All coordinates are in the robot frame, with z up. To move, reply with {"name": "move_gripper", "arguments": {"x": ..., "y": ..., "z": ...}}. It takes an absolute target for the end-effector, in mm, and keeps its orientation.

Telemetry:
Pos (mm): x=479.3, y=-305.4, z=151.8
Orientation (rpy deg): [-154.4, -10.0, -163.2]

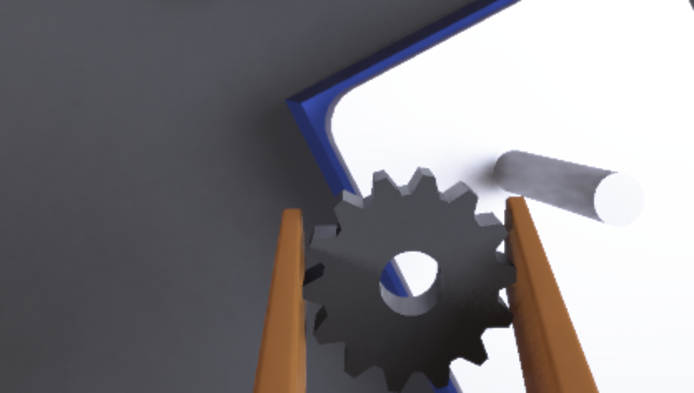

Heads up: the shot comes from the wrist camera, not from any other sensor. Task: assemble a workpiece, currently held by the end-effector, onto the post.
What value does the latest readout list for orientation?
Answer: [-154.4, -10.0, -163.2]
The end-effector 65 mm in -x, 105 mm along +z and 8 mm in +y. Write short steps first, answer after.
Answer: Now at x=479.3, y=-305.4, z=151.8
Move by x=-65.0, y=8.0, z=105.0
x: 479.3 - 65.0 = 414.3
y: -305.4 + 8.0 = -297.4
z: 151.8 + 105.0 = 256.8
Final answer: {"name": "move_gripper", "arguments": {"x": 414.3, "y": -297.4, "z": 256.8}}
